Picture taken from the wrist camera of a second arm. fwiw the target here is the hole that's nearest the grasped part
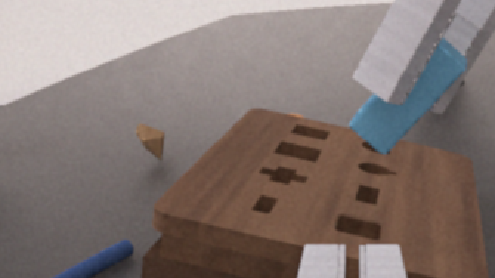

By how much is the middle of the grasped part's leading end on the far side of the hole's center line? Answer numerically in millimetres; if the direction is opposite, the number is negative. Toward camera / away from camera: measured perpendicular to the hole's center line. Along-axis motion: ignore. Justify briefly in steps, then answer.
Leading end at [369, 134], hole at [359, 226]
Gap along the axis ≈ 26.4 mm
Pushed straight in, it lands at [347, 234]
Its miss has a component of 10.7 px to the near side
Scale that way ≈ 1.53 px/mm
Offset = 10.7 / 1.53 = 7.0 mm
=> -7.0
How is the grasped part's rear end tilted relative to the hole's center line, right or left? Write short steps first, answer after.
Leading end at [369, 134]
20 mm back along its center line: [425, 74]
If it were straight, that would be at [387, 54]
The difference has a component of 40.9 px right
At about 4.36 px/mm, that's 40.9 / 4.36 = 9.4 mm
Its rear end leans asin(9.4 / 20) = 28° that way, so its leading end points left
=> Right
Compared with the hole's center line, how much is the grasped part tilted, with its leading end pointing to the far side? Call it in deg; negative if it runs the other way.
5
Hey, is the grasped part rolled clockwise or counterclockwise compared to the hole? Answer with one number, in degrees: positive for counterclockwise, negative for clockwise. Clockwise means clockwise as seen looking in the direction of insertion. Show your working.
Across its leading end, its midline runs from [352, 120] to [385, 149]
Matched to the hole, that would run from [352, 121] to [386, 148]
So it's rolled about 2° clockwise
=> -2
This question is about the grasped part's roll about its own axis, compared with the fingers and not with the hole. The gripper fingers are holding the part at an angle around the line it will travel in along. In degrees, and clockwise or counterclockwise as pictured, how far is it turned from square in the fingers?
29 degrees, counterclockwise
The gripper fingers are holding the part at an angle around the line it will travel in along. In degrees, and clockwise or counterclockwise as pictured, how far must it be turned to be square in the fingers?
29 degrees, clockwise
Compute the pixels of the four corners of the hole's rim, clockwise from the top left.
[340, 213], [382, 223], [379, 239], [334, 229]
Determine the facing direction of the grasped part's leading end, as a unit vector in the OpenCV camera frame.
[-0.63, 0.64, 0.44]
